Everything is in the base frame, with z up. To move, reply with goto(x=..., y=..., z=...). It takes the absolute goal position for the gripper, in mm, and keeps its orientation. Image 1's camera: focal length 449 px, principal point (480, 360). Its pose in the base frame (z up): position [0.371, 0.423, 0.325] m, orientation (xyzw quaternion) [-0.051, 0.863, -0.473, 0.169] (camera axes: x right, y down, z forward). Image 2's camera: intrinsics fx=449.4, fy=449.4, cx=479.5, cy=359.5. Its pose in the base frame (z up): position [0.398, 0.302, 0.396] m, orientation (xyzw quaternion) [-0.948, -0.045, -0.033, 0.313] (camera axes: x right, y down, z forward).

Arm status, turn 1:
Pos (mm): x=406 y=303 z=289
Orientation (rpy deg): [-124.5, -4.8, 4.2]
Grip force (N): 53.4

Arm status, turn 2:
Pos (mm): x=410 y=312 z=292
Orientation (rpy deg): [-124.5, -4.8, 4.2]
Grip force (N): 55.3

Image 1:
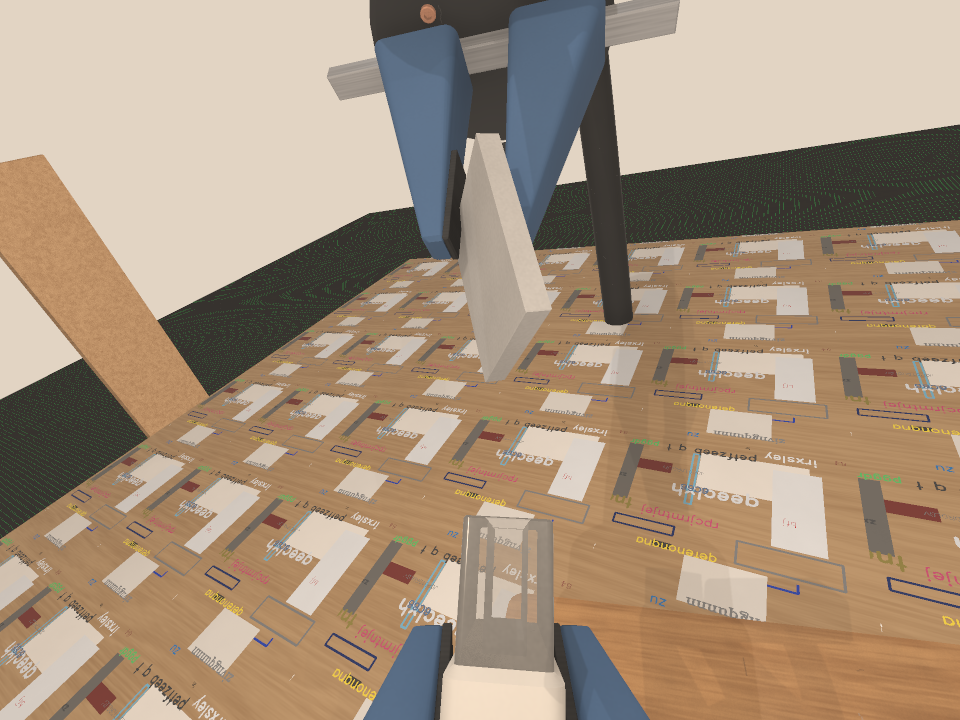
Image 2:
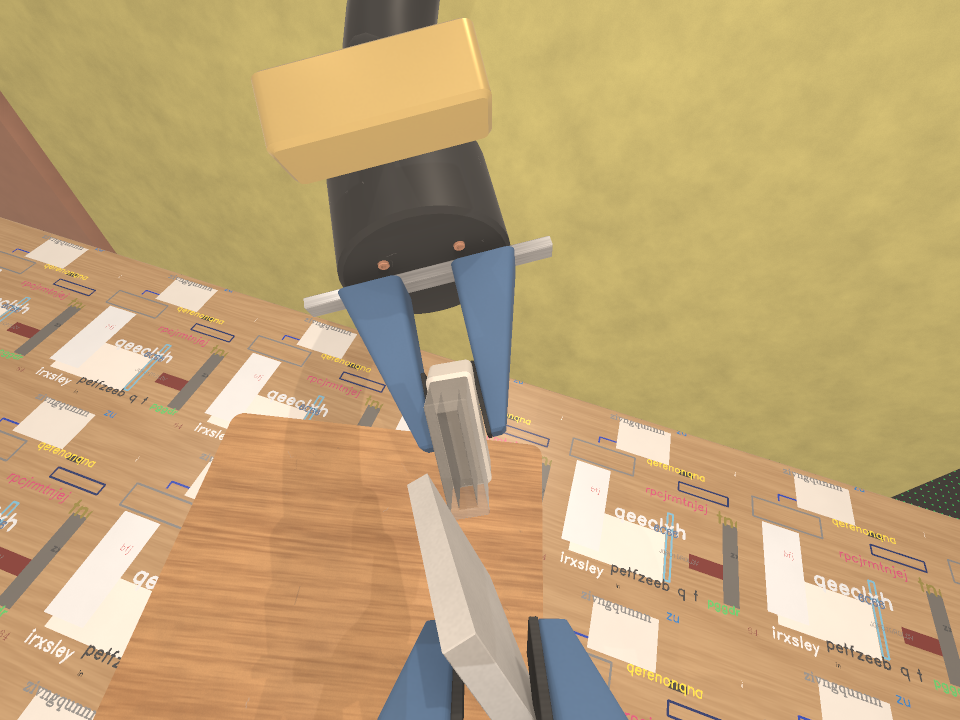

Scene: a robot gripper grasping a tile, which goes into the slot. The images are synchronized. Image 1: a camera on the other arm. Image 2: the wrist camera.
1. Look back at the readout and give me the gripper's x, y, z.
x=410 y=312 z=292
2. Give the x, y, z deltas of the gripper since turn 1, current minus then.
x=4 y=9 z=3
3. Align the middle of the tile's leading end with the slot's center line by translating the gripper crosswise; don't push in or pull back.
goto(x=411, y=310, z=290)
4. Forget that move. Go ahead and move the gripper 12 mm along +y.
goto(x=410, y=324, z=292)
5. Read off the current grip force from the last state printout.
55.3 N
